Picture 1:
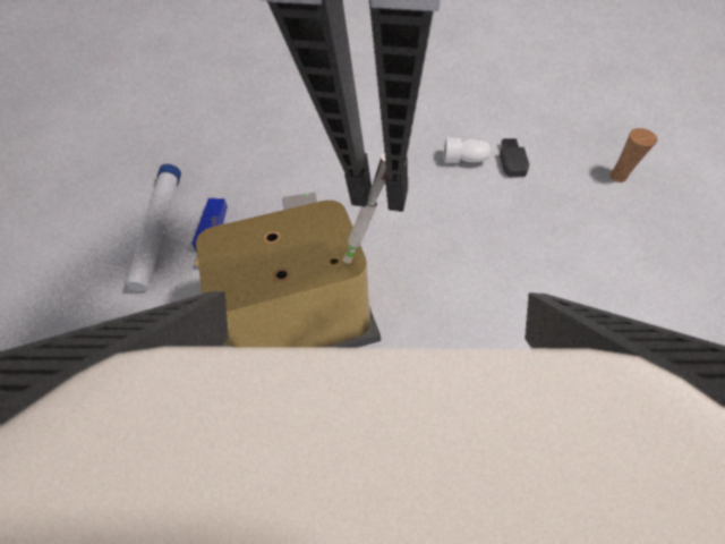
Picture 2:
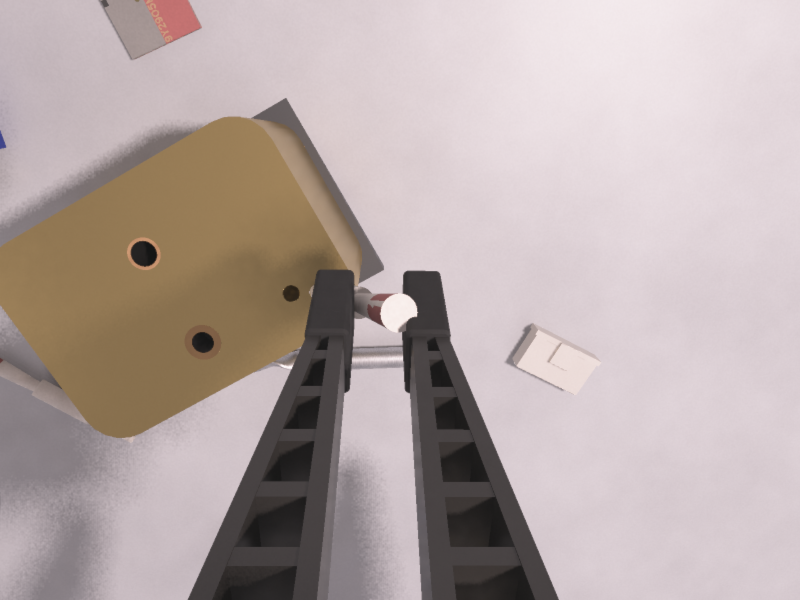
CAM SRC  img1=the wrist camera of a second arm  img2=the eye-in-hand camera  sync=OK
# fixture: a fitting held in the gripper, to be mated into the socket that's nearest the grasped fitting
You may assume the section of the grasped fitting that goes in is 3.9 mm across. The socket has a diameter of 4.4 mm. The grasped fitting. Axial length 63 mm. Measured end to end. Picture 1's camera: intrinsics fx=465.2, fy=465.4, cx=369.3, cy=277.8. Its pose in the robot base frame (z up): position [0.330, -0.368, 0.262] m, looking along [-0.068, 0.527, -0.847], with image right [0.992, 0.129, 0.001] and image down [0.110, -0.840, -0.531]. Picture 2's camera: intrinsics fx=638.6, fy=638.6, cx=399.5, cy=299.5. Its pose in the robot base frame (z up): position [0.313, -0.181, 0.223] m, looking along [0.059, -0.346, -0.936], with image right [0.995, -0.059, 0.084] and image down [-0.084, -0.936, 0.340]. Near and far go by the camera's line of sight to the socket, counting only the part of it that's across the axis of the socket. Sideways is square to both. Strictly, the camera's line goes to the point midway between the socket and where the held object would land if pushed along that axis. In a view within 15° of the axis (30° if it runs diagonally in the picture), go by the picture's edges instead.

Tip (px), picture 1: (347, 260)
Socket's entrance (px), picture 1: (334, 261)
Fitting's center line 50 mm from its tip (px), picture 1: (378, 183)
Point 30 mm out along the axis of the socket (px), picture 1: (328, 219)
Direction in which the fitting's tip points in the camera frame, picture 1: [-0.31, 0.66, 0.68]
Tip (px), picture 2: (316, 292)
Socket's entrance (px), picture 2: (291, 293)
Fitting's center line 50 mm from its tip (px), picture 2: (375, 307)
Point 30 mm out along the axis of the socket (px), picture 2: (272, 326)
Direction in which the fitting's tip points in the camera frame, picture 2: [-0.34, -0.07, 0.94]
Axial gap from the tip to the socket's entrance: 1 mm
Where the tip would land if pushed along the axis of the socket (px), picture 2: (317, 291)
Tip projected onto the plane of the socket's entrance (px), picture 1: (347, 262)
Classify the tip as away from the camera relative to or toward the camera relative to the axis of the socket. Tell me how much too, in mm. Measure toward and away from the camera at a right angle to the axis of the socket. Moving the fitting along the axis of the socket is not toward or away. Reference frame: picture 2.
Toward, 4 mm
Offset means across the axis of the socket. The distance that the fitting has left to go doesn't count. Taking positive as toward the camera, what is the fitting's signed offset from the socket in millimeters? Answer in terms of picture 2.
+4 mm
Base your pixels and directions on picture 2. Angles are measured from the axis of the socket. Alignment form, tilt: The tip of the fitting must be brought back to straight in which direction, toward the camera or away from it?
The tip must be brought back 17° toward the camera.
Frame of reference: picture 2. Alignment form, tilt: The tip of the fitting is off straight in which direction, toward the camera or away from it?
The tip is off straight by 17° away from the camera.
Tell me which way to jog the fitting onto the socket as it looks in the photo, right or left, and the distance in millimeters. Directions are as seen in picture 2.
Left, 6 millimeters
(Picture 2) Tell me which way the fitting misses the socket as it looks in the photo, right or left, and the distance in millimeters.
Right, 6 millimeters
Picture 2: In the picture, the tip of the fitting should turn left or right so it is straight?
right
